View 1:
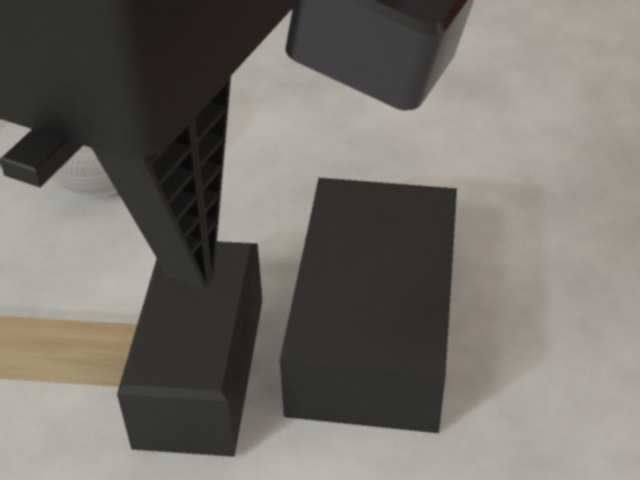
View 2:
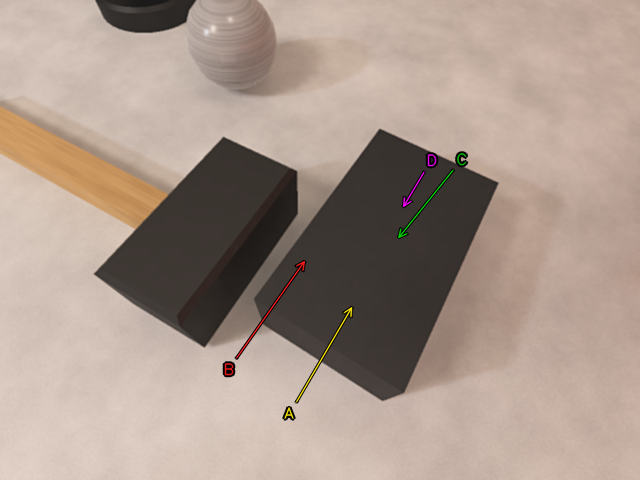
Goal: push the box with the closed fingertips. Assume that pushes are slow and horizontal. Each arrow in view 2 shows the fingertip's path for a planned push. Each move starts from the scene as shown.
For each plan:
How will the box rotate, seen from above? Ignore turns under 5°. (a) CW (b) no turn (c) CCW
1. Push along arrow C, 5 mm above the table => b
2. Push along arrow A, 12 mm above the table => b
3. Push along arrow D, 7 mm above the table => b
